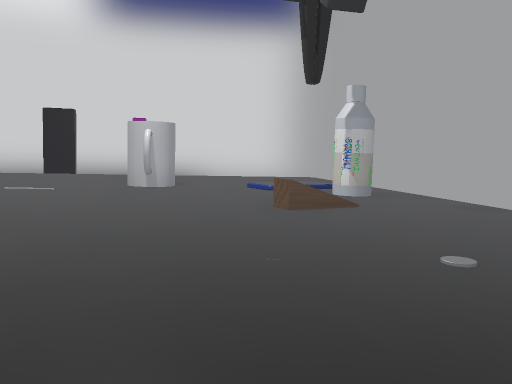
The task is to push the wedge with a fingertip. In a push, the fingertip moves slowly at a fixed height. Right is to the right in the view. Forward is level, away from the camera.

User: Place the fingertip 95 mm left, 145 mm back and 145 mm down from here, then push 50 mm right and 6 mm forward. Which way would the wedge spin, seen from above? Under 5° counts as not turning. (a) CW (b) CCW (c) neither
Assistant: c
